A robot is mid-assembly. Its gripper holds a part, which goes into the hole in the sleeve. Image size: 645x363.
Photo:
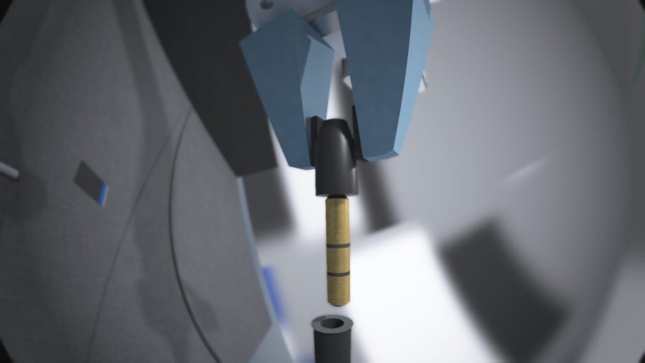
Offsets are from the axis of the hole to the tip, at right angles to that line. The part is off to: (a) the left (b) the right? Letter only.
b
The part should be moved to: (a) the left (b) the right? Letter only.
a
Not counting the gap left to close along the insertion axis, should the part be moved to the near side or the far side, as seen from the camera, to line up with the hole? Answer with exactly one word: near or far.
far
